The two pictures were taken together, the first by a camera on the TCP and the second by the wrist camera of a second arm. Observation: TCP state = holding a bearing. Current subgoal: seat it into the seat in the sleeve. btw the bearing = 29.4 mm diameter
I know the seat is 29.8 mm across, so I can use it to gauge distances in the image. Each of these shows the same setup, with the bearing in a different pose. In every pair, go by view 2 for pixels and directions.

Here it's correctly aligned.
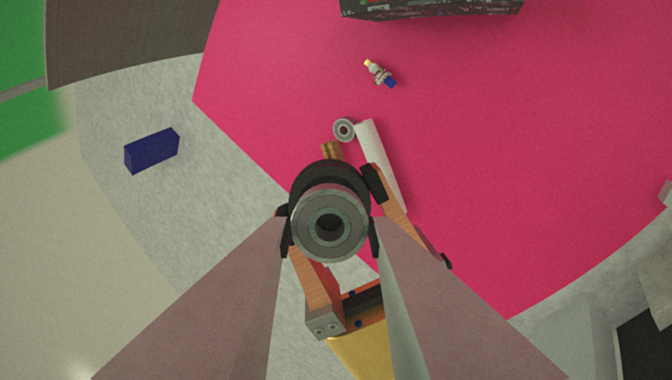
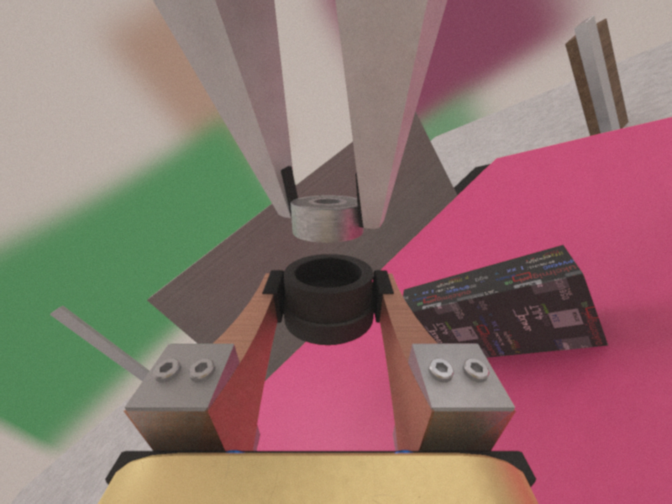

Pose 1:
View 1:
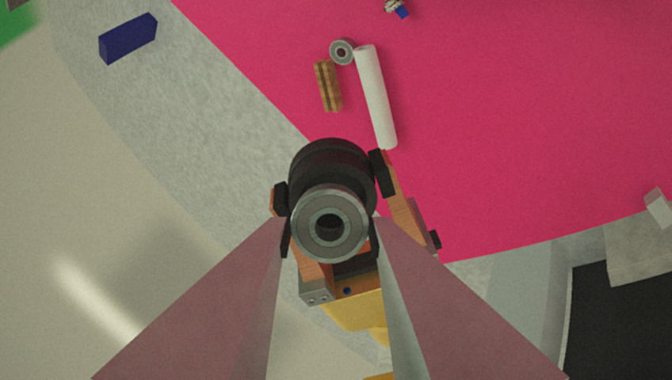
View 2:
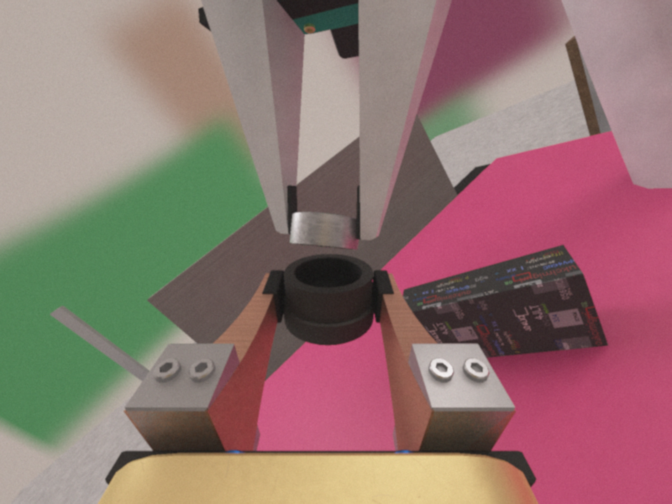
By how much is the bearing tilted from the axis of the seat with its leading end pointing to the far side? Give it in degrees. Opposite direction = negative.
-22

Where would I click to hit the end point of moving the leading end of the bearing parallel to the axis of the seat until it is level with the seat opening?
(324, 269)

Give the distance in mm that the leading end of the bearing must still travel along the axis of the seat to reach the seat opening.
11.1 mm

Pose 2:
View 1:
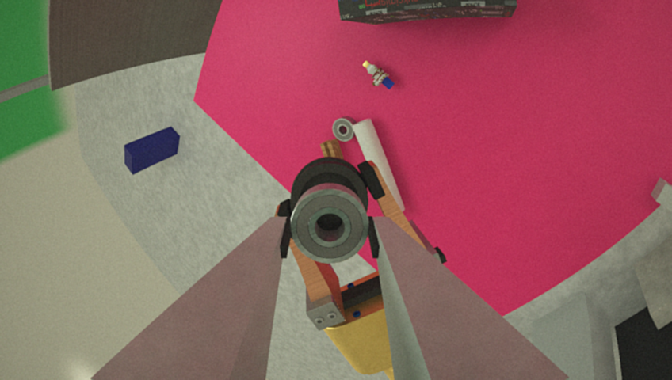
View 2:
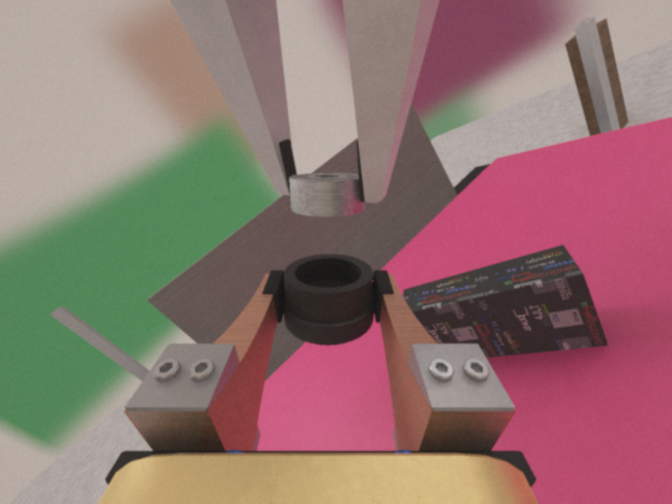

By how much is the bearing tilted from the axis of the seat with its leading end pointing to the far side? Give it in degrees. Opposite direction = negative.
0

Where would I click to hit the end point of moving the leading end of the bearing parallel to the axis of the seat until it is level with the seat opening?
(328, 270)

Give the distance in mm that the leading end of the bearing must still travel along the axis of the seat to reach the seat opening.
28.3 mm

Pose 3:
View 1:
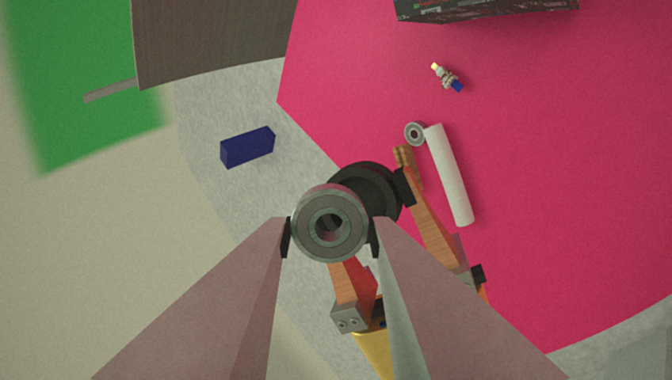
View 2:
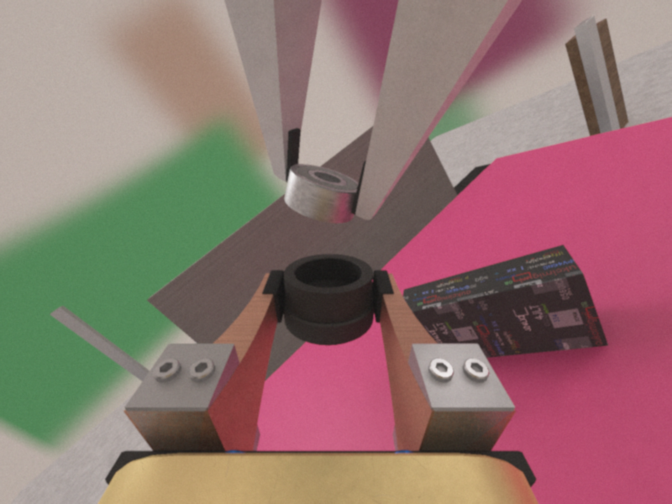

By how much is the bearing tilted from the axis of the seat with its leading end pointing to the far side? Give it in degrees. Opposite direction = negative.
10

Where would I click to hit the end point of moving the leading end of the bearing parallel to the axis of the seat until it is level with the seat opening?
(321, 267)

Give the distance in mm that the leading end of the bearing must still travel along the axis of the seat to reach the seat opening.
28.3 mm
